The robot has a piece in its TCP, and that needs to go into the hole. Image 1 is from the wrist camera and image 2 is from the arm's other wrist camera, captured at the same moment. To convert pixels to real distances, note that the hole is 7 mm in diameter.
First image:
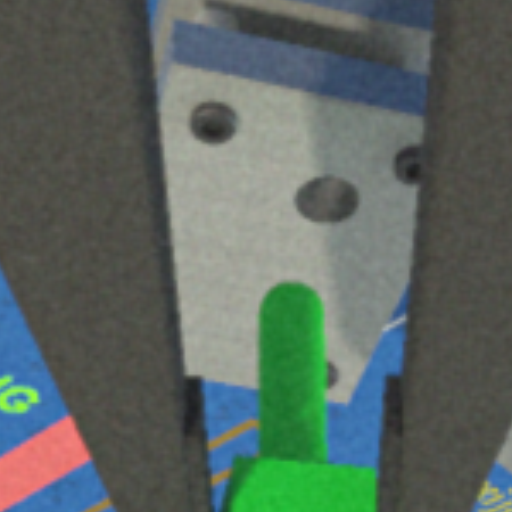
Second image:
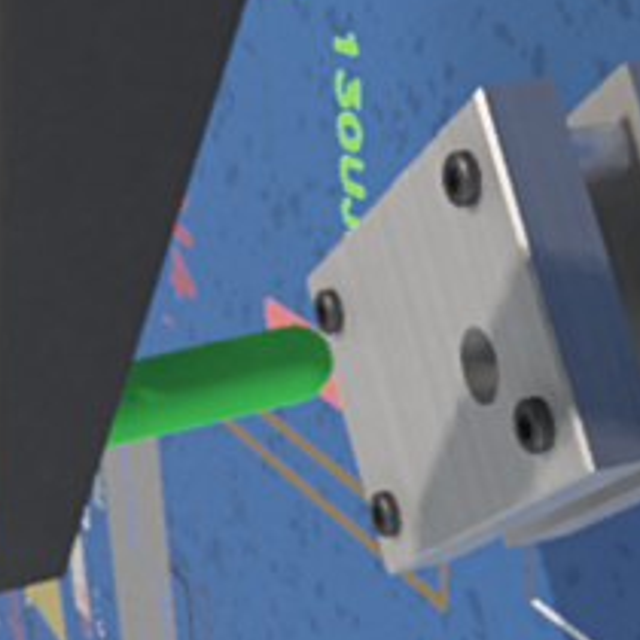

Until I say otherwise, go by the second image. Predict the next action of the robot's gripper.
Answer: Swing the piece's tail end 3 deg toward the camera, pivoting on its tip. Shift the piece 4 mm down in the image and 2 mm toward the camera. Then slide it straight in.
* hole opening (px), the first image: [326, 200]
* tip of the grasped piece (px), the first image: [291, 288]
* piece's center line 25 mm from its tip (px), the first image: [292, 498]
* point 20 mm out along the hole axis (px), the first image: [330, 347]
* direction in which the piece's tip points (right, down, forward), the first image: [0.00, -0.90, 0.43]
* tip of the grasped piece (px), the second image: [330, 354]
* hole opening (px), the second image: [479, 366]
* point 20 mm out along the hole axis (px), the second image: [262, 411]
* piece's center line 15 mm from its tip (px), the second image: [163, 393]
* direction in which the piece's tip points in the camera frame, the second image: [0.97, -0.23, 0.10]
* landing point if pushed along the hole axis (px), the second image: [464, 327]
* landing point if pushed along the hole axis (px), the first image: [290, 198]

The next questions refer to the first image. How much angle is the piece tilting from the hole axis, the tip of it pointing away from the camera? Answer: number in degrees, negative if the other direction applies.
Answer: -4

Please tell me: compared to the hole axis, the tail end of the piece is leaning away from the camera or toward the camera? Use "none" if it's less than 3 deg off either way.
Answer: away

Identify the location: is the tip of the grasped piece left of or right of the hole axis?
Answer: left
